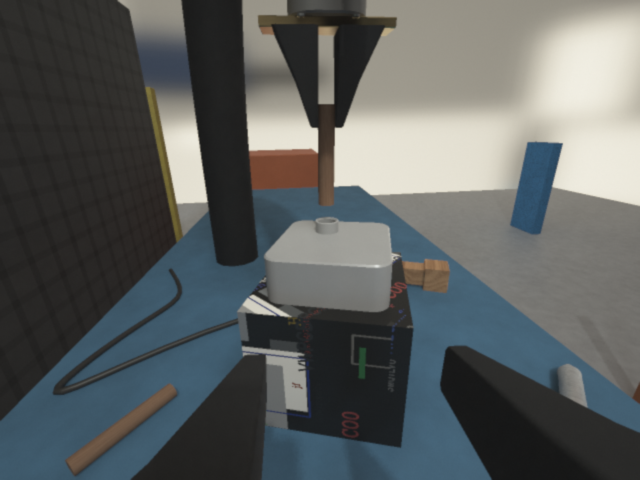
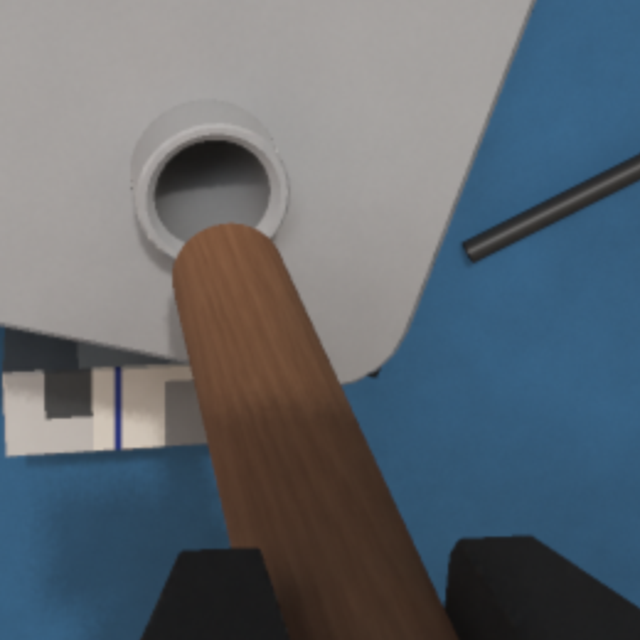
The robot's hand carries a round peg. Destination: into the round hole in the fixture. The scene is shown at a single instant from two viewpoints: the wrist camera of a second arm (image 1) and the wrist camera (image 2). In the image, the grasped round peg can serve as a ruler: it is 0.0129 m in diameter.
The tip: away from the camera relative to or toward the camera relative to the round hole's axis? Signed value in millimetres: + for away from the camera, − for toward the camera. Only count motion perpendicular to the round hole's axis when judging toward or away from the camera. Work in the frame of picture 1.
4.1
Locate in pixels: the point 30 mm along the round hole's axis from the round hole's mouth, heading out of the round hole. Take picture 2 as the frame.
(255, 317)
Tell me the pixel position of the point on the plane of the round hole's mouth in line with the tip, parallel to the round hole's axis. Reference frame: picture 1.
(326, 218)
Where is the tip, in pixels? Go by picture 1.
(326, 203)
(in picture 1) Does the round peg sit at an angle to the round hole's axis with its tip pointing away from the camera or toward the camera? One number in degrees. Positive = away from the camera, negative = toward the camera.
3
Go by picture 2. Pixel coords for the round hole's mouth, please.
(213, 198)
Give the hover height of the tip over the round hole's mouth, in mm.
12.8 mm
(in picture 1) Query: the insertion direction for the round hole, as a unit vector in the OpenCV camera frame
[0.02, 0.94, 0.35]
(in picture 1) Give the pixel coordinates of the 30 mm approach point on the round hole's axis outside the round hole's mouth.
(326, 183)
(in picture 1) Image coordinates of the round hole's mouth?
(326, 220)
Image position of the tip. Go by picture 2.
(228, 276)
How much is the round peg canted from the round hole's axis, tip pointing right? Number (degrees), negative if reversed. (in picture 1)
-1
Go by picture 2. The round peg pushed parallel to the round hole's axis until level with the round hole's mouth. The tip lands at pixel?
(212, 229)
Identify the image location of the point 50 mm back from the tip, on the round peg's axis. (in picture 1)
(326, 140)
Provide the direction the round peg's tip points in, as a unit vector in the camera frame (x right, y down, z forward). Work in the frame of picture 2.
[-0.11, -0.26, 0.96]
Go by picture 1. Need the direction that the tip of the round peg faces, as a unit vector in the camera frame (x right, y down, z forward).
[0.01, 0.92, 0.40]
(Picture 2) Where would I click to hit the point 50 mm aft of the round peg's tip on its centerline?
(321, 549)
